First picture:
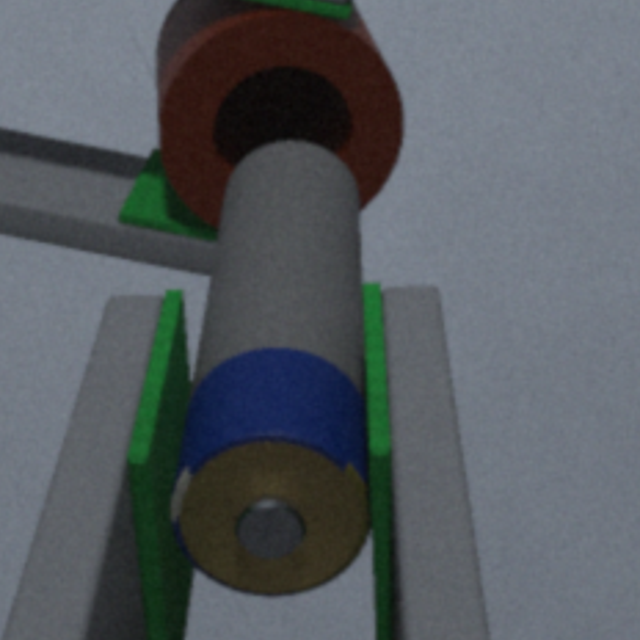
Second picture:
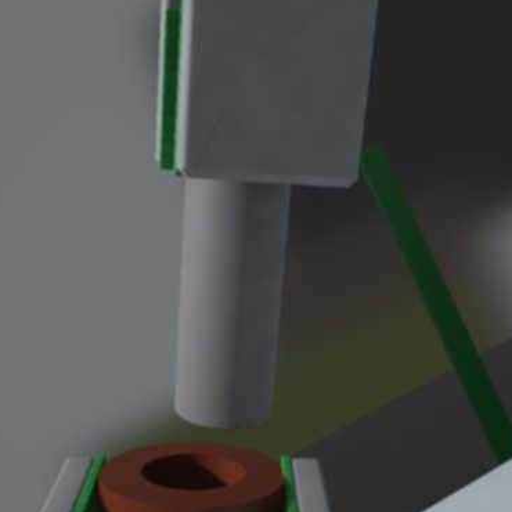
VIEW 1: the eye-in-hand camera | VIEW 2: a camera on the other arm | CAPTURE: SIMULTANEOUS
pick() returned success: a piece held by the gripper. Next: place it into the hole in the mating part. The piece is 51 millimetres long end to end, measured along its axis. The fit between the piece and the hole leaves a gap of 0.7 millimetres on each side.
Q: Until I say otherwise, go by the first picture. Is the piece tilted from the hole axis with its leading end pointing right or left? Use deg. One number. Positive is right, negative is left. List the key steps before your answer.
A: Leading end at [292, 201]
50 mm back along its center line: [270, 520]
If it were straight, that would be at [370, 507]
The difference has a component of 99.4 px left
At about 14.22 px/mm, that's 99.4 / 14.22 = 7.0 mm
Its rear end leans asin(7.0 / 50) = 8° that way, so its leading end points right
Answer: +8
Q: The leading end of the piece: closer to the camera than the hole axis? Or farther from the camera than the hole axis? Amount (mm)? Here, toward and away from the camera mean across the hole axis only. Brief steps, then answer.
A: The first picture: leading end at [292, 201], hole at [283, 131]
The second picture: leading end at [222, 411], hole at [193, 470]
Let g be the gap along the axis, d the offset away from the first picture's camera, and s the offset to the right in the first picture
s ≈ -1.0 mm
In the first picture it looks 7.4 mm out along the axis: 0.4 g + 0.92 d + 0.01 s = 7.4
In the second picture it looks 8.7 mm out along the axis: 0.94 g + 0.12 d + 0.32 s = 8.7
Solving: g = 9.1 mm, d = 4.1 mm
Answer: farther, 4.1 mm
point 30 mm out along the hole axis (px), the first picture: [317, 259]
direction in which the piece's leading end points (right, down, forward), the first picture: [0.00, -0.34, 0.94]
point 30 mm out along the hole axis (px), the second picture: [197, 270]
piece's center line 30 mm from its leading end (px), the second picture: [236, 209]
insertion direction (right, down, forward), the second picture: [-0.03, 0.99, 0.12]
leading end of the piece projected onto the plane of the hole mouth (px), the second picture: [221, 469]
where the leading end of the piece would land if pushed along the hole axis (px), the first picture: [283, 166]
